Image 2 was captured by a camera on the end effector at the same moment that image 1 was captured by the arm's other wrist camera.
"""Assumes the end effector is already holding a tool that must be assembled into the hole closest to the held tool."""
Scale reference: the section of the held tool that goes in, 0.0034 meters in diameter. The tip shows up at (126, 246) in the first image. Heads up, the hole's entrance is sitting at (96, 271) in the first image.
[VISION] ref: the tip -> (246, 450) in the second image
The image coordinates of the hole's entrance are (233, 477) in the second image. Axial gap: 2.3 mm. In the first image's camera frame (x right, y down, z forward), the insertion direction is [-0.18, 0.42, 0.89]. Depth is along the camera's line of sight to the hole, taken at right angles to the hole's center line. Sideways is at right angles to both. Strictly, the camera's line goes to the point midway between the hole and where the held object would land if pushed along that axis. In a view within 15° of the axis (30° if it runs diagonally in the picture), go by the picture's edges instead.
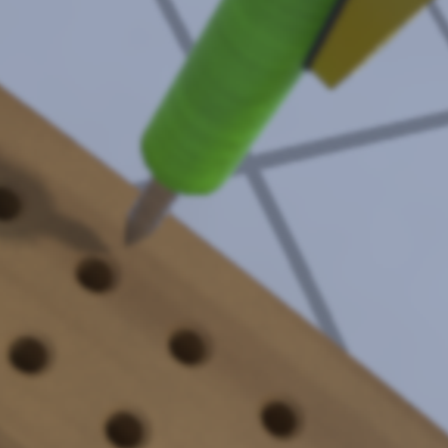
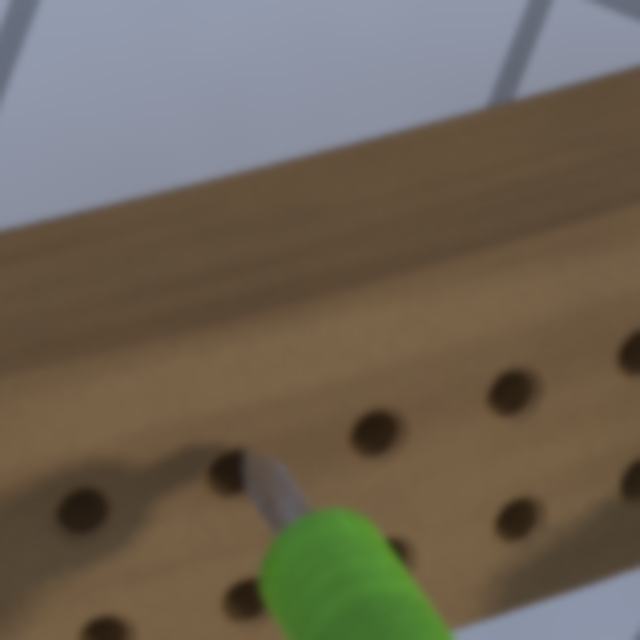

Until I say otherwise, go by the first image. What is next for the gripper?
Move the tool 1 mm left and 3 mm toward the camera. Then push it straight in.
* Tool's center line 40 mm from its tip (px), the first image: (268, 27)
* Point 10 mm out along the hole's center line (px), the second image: (268, 535)
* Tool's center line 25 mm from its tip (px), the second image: (347, 607)
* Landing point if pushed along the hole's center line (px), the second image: (239, 438)
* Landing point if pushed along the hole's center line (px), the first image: (119, 255)

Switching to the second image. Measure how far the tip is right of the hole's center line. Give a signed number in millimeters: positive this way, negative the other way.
2
